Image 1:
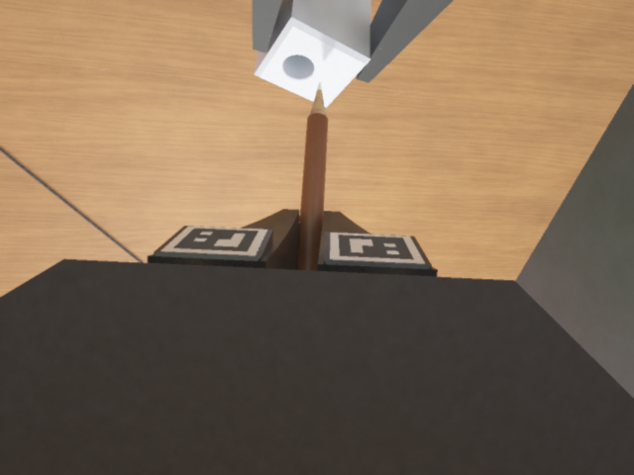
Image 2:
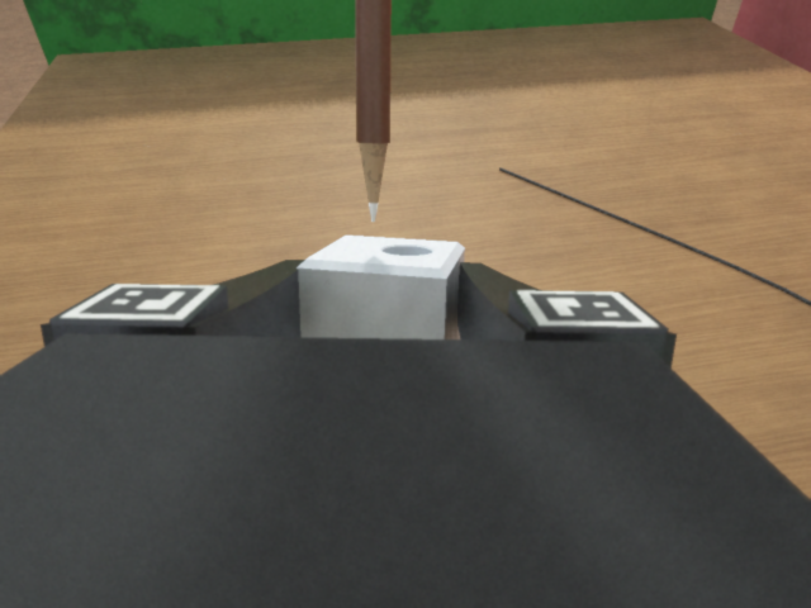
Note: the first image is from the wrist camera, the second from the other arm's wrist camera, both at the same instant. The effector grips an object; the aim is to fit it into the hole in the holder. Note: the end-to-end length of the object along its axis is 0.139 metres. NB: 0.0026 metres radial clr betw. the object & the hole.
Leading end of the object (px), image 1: (320, 82)
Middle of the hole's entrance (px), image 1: (298, 68)
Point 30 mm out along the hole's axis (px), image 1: (293, 125)
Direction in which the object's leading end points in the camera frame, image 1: [0.05, -0.90, 0.43]
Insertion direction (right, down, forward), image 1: [0.05, -0.90, 0.43]
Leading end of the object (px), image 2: (373, 221)
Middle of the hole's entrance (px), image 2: (407, 249)
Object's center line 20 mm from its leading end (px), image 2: (373, 139)
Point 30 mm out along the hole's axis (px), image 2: (409, 130)
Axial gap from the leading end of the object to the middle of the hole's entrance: 7.8 mm
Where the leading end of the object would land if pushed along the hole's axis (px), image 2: (373, 252)
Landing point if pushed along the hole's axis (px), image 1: (320, 68)
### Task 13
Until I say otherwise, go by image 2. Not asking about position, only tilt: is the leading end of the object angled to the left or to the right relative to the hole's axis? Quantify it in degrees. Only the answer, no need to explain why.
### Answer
0 degrees
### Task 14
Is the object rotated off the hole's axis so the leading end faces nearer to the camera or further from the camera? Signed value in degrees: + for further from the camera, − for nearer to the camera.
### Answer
0
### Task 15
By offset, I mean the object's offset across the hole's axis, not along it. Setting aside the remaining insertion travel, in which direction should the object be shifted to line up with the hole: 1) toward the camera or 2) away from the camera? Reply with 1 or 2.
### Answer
2
